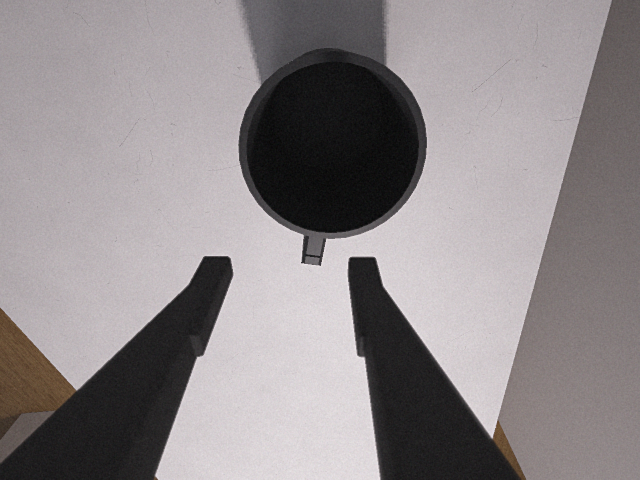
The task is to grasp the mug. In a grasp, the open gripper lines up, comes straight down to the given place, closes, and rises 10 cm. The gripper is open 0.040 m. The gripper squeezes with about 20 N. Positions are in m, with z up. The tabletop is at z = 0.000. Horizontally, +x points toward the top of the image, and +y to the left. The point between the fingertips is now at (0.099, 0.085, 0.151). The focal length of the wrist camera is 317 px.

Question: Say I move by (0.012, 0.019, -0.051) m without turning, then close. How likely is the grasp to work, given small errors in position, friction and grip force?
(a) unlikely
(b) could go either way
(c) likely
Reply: b
